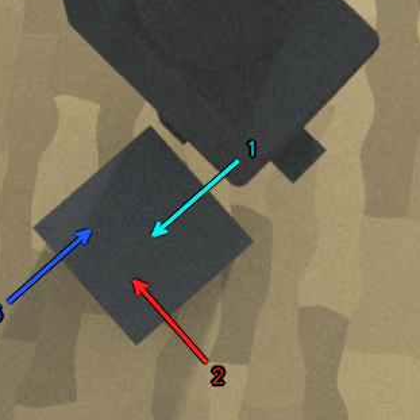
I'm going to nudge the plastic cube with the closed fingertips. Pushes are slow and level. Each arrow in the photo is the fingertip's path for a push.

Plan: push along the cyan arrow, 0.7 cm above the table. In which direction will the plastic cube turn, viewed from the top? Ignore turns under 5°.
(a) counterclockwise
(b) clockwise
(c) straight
c
